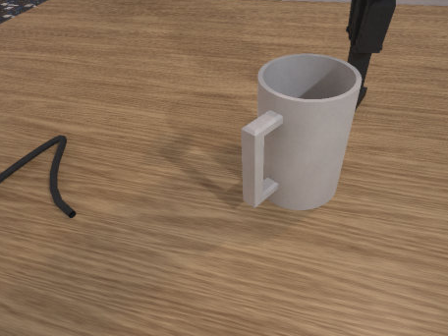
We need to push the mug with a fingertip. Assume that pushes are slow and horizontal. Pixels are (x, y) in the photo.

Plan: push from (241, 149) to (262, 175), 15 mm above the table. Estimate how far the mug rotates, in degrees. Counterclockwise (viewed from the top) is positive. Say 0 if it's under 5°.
28

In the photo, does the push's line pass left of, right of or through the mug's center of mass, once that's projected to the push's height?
Left of it

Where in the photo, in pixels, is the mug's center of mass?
(296, 144)
